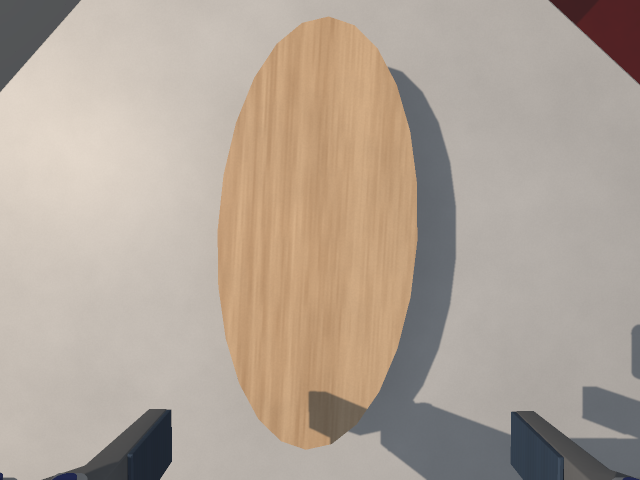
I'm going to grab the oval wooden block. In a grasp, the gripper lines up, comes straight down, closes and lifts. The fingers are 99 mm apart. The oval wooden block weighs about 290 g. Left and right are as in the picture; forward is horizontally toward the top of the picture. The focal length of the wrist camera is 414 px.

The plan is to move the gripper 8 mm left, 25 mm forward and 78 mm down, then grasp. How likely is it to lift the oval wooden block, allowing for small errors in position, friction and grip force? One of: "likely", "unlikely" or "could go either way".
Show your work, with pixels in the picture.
Open fingertips: (214, 304) and (420, 304)
Their height above the table: 21 mm
Way in: clear.
The fingers overlap it by 16 mm from their tips.
Width at the pads: 83 mm
Once gripped, the pads press on it about 5° from head-on.
Weight: about 290 g
Center of mass: (317, 235), 33 mm horizontally from the middle of where it's gripped
The pads can hold that.
Answer: likely

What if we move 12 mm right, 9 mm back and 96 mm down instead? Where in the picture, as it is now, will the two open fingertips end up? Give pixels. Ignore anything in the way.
(262, 361) and (451, 362)
